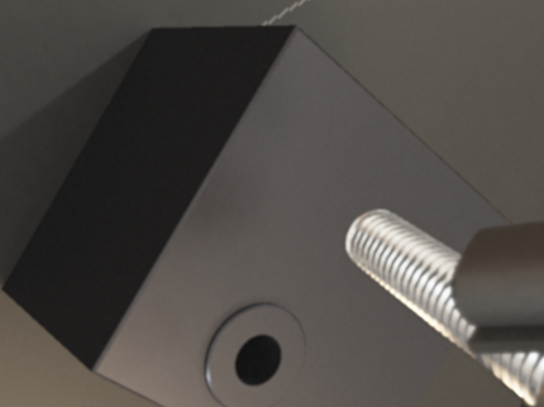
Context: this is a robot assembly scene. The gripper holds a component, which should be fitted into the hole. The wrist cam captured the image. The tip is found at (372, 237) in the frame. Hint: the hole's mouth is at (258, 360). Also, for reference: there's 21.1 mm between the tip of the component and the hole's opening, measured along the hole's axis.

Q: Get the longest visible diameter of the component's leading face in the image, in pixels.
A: 60 px
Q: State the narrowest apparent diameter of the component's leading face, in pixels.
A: 50 px
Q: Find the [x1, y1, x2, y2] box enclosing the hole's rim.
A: [234, 334, 281, 386]
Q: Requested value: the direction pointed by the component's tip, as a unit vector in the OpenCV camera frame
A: [-0.19, -0.42, 0.89]
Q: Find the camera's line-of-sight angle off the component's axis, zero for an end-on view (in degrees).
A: 31.0°
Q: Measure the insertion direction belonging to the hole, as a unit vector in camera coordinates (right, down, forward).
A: [-0.42, -0.32, 0.85]
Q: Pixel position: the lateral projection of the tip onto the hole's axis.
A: (323, 399)
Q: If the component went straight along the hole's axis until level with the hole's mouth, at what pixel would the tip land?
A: (299, 214)
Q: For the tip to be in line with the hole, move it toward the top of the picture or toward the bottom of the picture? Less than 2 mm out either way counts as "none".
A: down
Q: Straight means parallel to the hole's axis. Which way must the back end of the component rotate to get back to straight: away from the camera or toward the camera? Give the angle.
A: Away from the camera, 10.1°
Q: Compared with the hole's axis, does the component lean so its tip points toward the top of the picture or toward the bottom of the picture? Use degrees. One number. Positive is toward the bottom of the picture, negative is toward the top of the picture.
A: -10.6
